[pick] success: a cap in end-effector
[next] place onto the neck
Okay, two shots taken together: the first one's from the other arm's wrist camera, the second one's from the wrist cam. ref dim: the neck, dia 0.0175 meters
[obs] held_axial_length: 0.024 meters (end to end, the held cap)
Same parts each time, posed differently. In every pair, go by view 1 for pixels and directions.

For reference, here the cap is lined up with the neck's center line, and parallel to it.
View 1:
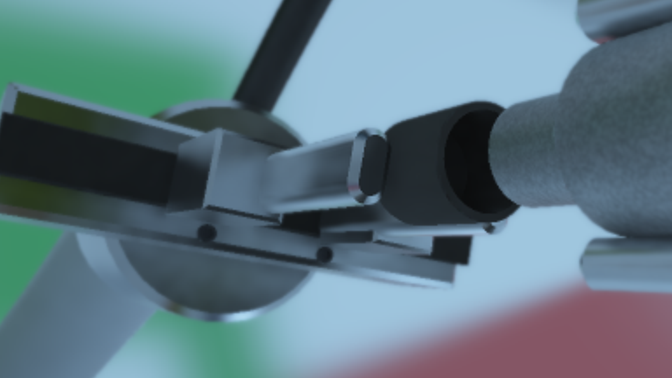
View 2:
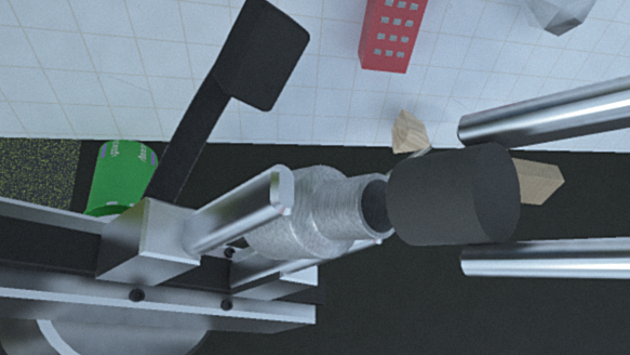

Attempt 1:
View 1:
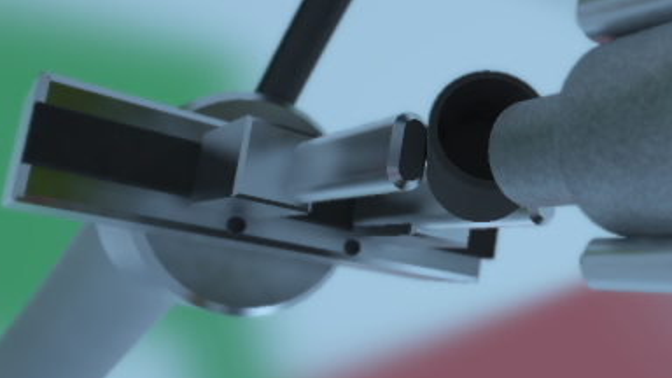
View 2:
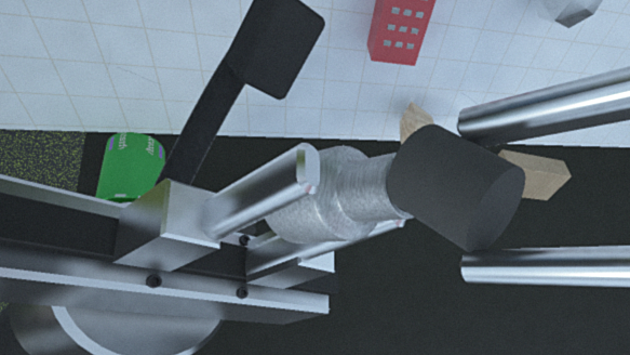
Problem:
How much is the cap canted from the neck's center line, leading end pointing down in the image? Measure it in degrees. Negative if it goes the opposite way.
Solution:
-18

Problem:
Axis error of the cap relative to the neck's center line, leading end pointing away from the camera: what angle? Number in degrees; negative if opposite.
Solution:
-27

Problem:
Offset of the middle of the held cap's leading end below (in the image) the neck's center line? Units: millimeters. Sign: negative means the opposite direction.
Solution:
-6

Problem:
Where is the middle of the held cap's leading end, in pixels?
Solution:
(491, 128)

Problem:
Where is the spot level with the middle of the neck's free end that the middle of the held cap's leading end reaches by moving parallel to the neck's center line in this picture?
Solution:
(519, 122)

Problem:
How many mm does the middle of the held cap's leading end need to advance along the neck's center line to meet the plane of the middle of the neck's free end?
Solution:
8 mm

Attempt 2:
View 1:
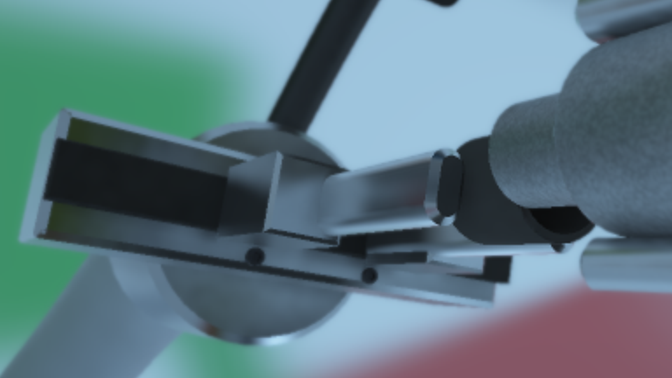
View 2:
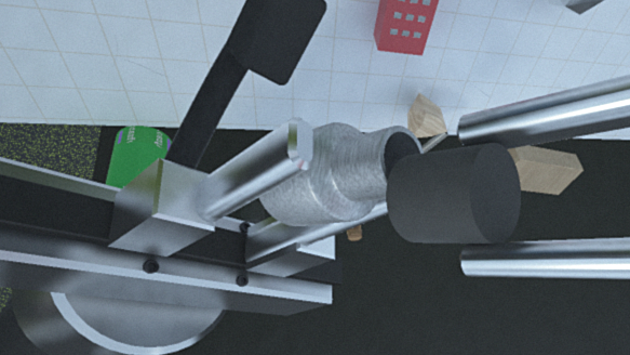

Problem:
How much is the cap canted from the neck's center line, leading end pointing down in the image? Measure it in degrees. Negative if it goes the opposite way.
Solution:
-1

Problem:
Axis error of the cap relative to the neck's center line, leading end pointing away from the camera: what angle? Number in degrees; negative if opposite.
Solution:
-2

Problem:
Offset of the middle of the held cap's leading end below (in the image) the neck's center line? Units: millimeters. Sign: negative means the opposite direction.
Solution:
5

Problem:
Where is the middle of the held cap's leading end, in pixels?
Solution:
(563, 181)

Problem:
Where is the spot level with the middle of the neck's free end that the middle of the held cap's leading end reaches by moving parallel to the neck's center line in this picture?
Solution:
(570, 180)

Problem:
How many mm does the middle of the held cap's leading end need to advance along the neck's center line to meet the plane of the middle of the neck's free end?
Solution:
2 mm

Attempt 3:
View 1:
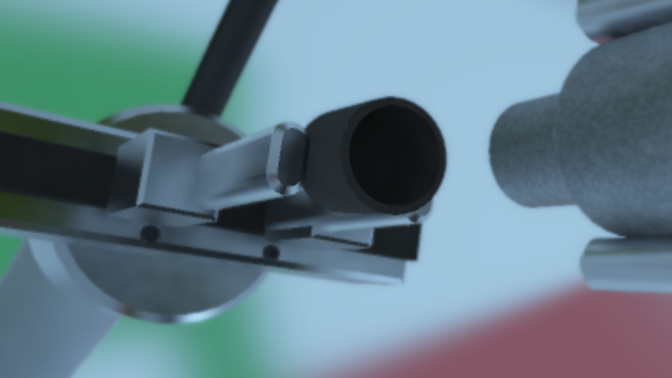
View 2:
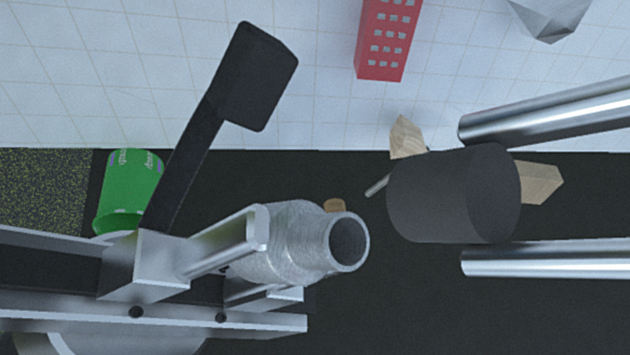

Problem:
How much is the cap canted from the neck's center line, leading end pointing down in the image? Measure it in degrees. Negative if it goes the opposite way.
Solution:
2

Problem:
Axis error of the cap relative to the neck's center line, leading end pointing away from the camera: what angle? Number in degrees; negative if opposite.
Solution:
-3

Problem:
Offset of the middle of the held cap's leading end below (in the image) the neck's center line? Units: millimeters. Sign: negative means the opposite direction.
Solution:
-4

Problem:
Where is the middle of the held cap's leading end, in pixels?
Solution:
(396, 155)

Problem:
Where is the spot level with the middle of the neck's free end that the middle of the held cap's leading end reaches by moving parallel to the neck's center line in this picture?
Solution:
(480, 139)

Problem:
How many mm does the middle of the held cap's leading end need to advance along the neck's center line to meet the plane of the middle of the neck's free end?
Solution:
26 mm
